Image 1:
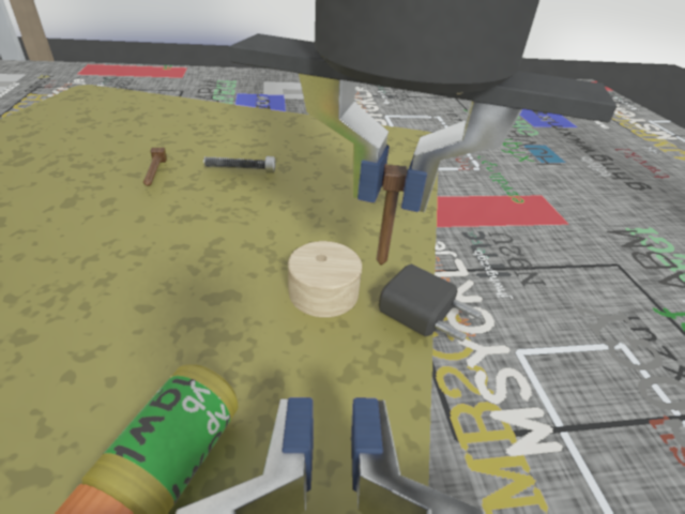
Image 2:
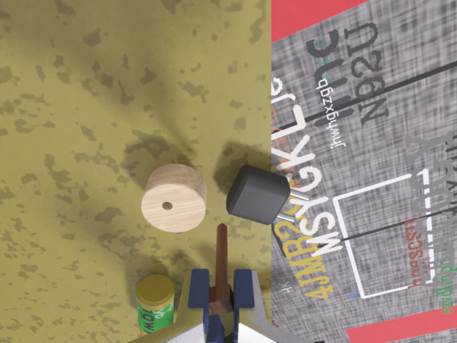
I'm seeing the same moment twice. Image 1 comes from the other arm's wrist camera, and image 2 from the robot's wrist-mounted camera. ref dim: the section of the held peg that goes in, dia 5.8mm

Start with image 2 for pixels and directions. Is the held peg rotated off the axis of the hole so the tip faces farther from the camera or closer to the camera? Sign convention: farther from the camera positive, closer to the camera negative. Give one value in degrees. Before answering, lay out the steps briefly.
If it were straight, the held peg would be seen about 43° from end-on
It's seen about 43° from end-on
Its rear end leans 43 - 43 = 0°
Answer: 0
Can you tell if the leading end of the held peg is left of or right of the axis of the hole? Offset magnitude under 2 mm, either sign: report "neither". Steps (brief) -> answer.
Tip at [222, 223], hole at [167, 205]
Gap along the axis ≈ 8.9 mm
Pushed straight in, it lands at [222, 213]
Its miss has a component of 55.5 px right
Scale that way ≈ 1.72 px/mm
Offset = 55.5 / 1.72 = 32.3 mm
Answer: Right
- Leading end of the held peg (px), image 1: [380, 264]
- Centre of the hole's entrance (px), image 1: [321, 258]
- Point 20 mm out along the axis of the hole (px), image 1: [322, 226]
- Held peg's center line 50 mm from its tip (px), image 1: [395, 172]
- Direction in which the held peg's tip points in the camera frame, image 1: [-0.07, 0.78, 0.62]
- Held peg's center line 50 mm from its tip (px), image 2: [221, 305]
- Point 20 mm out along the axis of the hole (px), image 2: [161, 230]
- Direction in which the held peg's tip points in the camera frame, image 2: [-0.01, -0.55, 0.84]
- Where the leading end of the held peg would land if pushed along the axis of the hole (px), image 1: [378, 278]
